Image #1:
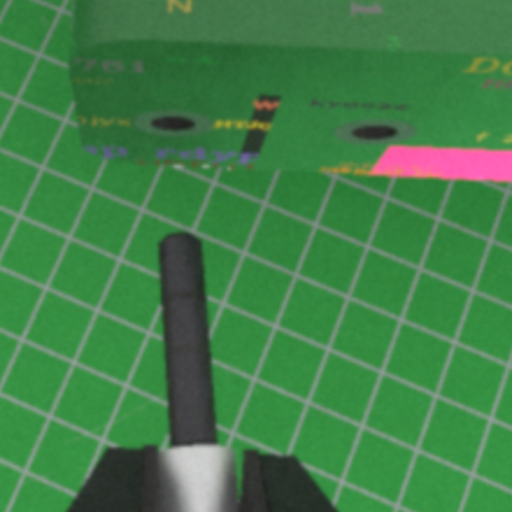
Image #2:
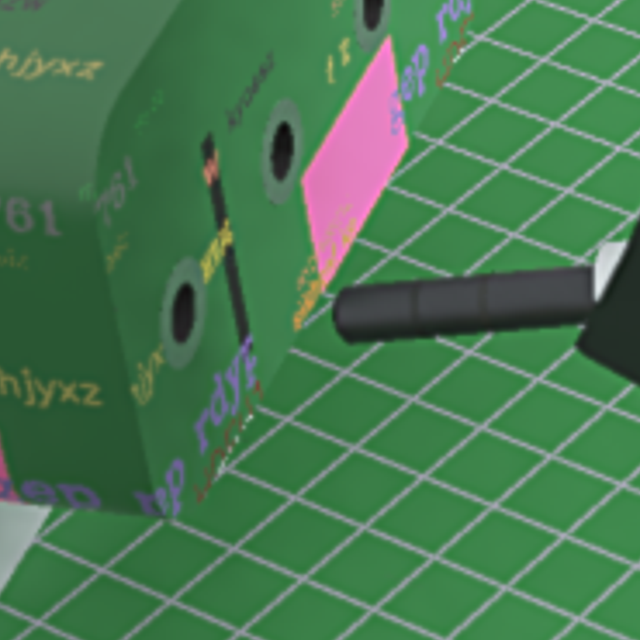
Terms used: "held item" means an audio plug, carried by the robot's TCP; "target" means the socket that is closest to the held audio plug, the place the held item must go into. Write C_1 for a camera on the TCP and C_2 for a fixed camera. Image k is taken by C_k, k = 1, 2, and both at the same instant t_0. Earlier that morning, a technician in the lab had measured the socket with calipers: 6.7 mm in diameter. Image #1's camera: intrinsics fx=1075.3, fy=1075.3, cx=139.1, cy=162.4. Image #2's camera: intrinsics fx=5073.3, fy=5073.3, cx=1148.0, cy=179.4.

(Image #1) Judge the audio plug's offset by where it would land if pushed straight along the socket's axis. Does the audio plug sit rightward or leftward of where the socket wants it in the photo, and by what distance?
Rightward, 1.5 mm
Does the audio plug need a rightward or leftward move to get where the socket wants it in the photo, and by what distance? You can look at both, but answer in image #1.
Leftward, 1.5 mm
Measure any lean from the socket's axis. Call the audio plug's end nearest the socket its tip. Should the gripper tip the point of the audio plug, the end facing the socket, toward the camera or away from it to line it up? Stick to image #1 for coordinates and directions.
Toward the camera
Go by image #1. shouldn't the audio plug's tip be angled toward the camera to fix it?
yes
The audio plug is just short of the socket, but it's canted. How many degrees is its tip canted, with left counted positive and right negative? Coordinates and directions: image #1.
+6°
